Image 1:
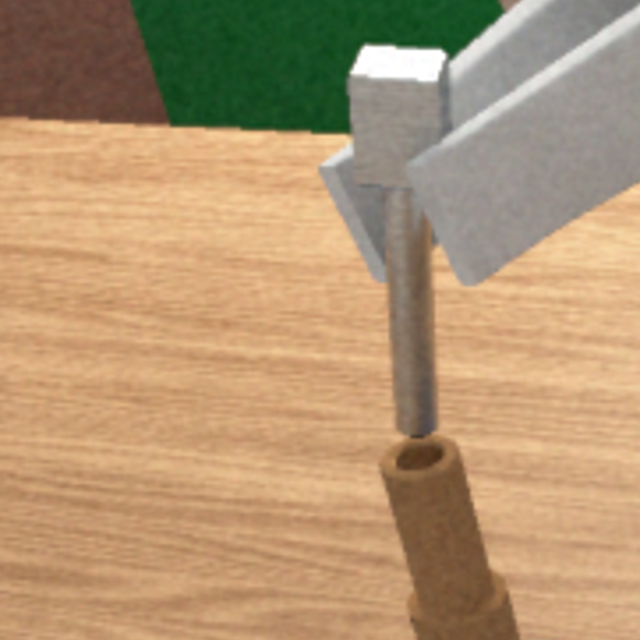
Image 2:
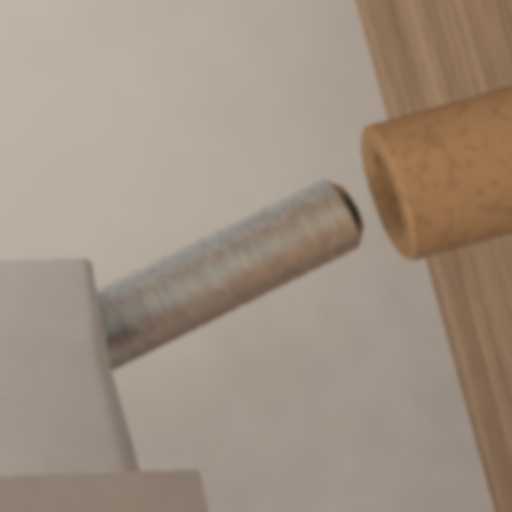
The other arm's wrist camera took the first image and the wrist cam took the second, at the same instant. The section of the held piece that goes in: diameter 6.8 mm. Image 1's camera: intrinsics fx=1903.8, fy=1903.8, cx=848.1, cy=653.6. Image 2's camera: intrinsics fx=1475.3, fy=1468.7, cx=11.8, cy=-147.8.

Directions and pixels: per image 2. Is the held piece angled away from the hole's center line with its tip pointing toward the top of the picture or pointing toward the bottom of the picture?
Up

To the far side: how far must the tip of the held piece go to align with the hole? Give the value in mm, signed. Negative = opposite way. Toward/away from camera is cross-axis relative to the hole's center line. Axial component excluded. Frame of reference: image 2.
1.2

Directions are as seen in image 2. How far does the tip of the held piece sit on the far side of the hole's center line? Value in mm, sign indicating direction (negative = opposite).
-1.2

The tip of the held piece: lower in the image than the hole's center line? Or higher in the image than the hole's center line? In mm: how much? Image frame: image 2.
Lower, 0.4 mm
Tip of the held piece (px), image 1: (417, 431)
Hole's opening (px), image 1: (418, 455)
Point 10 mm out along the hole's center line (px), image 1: (403, 400)
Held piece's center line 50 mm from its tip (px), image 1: (402, 116)
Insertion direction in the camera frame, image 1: [0.09, 0.77, 0.63]
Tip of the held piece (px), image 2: (350, 208)
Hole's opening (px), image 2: (384, 193)
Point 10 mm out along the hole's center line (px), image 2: (279, 223)
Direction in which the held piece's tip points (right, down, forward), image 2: [0.90, -0.40, 0.15]
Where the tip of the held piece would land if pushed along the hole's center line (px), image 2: (389, 197)
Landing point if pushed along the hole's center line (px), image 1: (422, 451)
